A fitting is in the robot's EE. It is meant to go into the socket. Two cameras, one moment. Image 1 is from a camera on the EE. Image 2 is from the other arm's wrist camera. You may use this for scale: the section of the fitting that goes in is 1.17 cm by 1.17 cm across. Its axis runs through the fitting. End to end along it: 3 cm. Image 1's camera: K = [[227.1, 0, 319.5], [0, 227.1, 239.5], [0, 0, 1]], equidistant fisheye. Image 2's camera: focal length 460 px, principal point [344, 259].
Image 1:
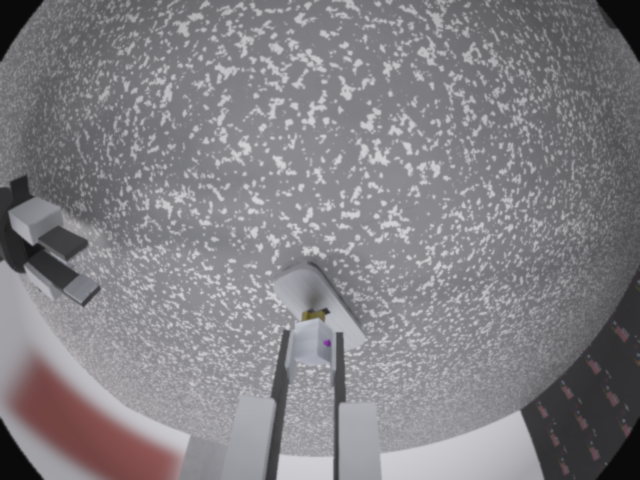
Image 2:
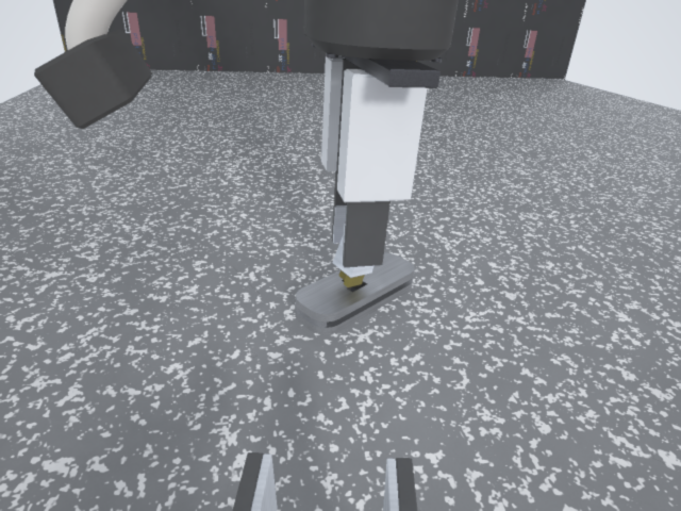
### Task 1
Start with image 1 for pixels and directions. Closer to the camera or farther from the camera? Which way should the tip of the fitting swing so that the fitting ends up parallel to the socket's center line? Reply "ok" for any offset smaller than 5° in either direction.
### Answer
Farther
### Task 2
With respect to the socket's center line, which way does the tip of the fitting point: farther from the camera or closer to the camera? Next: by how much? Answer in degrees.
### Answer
14° closer
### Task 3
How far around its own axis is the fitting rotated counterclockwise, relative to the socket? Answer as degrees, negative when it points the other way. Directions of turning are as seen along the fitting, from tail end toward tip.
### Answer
-2
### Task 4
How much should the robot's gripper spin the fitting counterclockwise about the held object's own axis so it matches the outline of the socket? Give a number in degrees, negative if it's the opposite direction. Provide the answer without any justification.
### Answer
2
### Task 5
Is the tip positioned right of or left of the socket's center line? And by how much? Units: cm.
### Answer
0.3 cm left
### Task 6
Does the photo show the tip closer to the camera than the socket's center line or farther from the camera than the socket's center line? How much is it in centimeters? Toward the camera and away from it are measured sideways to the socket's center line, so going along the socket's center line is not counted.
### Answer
0.4 cm closer
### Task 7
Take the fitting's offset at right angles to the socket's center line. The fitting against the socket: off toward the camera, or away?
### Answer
toward the camera
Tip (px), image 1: [315, 314]
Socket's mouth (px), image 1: [319, 313]
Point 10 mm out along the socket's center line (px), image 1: [319, 325]
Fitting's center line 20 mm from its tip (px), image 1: [313, 344]
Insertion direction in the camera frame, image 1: [0.01, -0.47, 0.88]
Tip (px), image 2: [347, 280]
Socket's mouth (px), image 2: [352, 283]
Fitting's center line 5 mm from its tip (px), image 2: [350, 273]
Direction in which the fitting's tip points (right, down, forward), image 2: [-0.29, 0.85, 0.44]
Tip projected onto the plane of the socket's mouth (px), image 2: [347, 286]
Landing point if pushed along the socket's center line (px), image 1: [315, 309]
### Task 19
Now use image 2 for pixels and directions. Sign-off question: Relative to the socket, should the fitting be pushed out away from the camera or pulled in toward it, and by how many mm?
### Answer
Out away from the camera, 4 mm
